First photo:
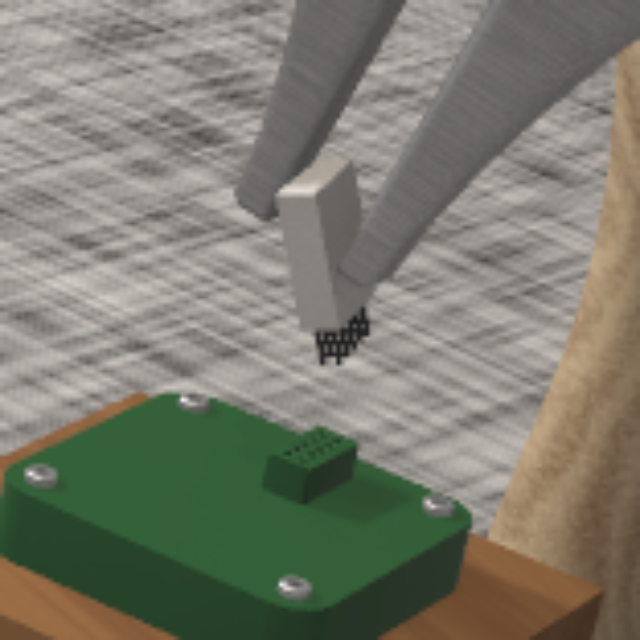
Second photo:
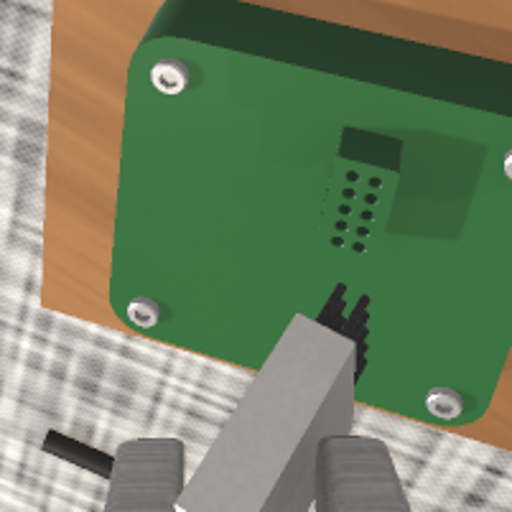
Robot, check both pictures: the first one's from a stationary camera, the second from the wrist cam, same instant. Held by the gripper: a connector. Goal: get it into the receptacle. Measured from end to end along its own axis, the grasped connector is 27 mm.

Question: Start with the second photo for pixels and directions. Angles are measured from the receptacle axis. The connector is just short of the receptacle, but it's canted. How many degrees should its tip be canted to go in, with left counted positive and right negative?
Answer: +19°
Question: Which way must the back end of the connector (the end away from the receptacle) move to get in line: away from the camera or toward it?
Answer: Toward it
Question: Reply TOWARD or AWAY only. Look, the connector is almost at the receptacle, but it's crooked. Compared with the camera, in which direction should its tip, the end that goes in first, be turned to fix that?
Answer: AWAY
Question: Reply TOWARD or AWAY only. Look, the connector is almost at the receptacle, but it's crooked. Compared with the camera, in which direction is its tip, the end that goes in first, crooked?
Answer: TOWARD
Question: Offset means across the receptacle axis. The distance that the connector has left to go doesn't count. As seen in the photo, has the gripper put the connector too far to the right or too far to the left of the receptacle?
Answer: It has put it too far to the right.
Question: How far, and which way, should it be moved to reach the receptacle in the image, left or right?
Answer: 1.5 mm left
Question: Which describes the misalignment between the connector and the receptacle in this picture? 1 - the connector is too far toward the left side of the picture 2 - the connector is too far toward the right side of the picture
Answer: 2
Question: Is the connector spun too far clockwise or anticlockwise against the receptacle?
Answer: anticlockwise
